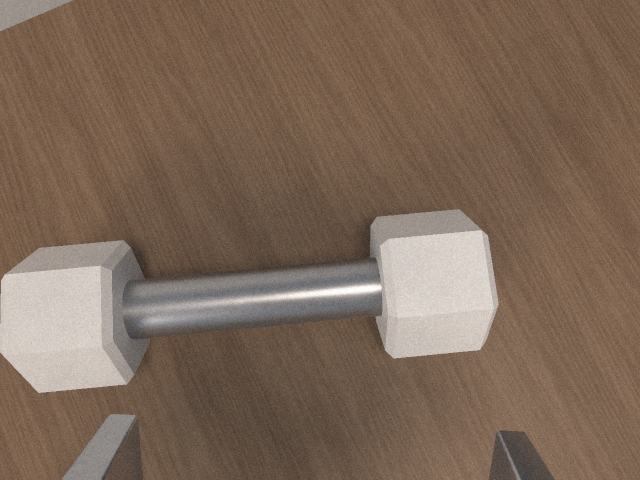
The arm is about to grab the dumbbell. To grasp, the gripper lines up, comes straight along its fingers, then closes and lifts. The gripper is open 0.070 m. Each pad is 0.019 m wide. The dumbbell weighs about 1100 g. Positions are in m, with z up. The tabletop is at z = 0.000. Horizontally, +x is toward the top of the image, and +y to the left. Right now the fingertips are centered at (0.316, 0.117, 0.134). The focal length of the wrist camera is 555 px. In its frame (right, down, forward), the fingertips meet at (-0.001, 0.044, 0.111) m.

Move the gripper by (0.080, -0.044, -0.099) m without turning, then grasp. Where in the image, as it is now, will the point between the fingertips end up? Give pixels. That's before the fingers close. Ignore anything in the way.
(427, 204)

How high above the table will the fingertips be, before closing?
0.035 m

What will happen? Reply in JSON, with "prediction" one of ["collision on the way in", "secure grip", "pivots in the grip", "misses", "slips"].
{"prediction": "slips"}

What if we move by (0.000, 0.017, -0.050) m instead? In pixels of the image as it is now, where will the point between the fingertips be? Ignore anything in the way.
(256, 427)

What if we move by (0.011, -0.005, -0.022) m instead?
(337, 396)

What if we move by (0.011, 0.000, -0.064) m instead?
(316, 385)
